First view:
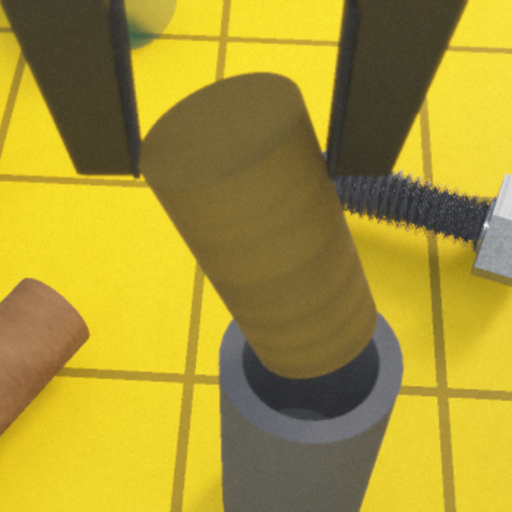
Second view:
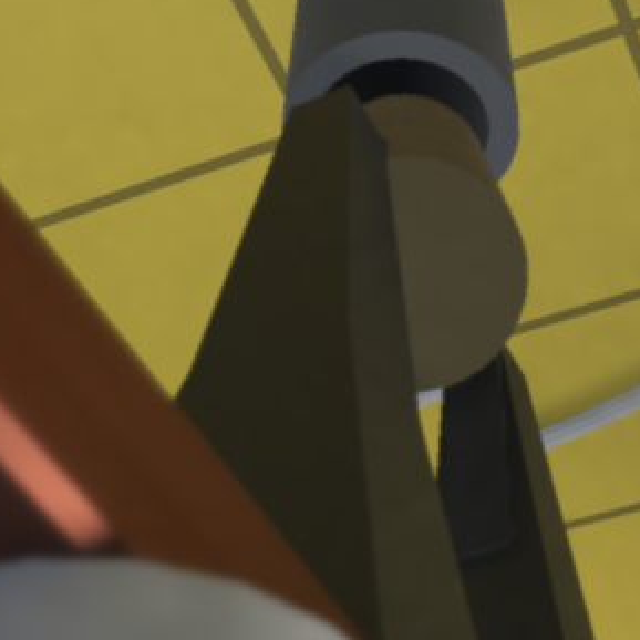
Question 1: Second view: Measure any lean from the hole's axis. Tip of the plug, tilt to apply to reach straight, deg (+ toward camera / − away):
25°
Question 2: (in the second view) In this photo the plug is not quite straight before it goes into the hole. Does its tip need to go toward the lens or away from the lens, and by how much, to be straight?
Toward the lens, 25°
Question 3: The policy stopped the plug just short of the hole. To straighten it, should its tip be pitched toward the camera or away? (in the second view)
Its tip should be pitched toward the camera.
